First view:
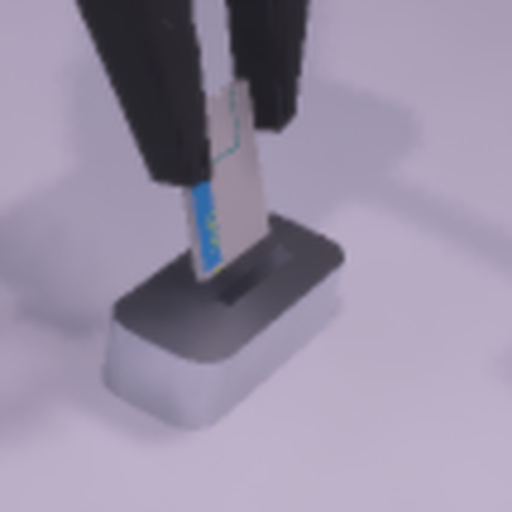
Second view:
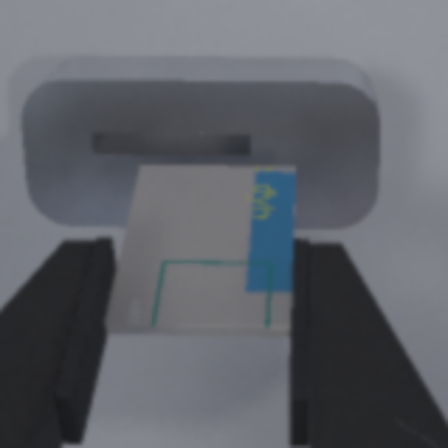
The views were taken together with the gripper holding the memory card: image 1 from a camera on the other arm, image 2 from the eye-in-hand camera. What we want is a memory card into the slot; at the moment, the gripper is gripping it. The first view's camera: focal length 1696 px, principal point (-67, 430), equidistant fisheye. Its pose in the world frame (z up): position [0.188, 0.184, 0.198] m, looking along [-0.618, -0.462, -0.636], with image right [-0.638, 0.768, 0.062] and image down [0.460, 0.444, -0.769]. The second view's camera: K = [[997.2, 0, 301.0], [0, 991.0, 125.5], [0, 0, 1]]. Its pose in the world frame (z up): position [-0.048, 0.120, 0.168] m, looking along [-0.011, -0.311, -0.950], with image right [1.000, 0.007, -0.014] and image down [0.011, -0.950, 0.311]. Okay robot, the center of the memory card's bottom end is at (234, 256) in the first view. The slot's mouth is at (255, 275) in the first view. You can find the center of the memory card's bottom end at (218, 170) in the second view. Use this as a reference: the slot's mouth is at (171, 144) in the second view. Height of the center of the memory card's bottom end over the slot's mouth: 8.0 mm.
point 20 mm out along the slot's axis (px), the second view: (151, 190)
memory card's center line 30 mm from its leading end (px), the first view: (211, 107)
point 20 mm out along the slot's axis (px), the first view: (272, 189)
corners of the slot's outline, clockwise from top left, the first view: (213, 298), (279, 247), (294, 254), (229, 306)
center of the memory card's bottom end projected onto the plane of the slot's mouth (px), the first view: (227, 290)
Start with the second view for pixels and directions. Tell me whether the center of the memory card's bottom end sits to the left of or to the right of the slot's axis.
right
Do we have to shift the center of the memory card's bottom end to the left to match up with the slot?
yes
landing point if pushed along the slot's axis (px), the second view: (223, 152)
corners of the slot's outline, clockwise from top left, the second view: (91, 132), (250, 134), (250, 156), (92, 154)
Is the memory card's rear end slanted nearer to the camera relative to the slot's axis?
no
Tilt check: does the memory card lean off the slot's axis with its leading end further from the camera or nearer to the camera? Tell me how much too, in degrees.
nearer, 19°
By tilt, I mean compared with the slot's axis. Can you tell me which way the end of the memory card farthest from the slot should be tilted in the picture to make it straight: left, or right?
Left
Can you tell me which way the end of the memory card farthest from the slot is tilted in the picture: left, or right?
Right
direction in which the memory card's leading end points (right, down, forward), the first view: [0.21, 0.88, 0.44]
